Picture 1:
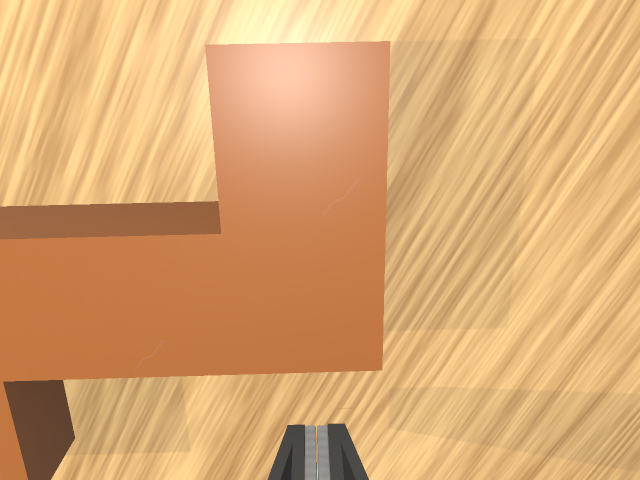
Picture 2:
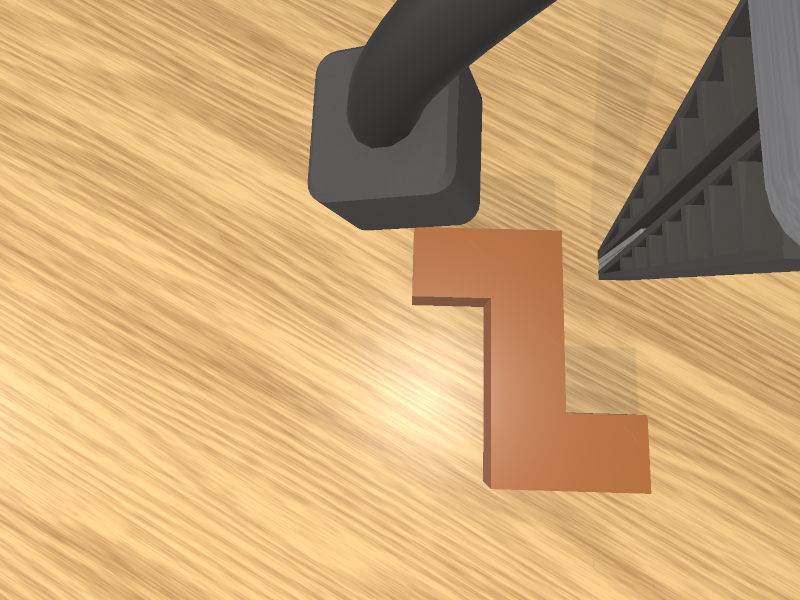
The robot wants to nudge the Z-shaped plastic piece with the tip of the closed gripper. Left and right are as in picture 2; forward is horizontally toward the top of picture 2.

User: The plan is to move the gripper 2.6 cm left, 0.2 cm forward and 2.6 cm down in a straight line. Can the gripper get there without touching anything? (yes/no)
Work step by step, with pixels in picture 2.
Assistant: Path of the gripper's tip: (611, 265) to (529, 276)
Height above the table: 1.6 cm to -1.0 cm
After 1.9 cm, a finger hits the Z-shaped plastic piece at (561, 248).
Answer: no
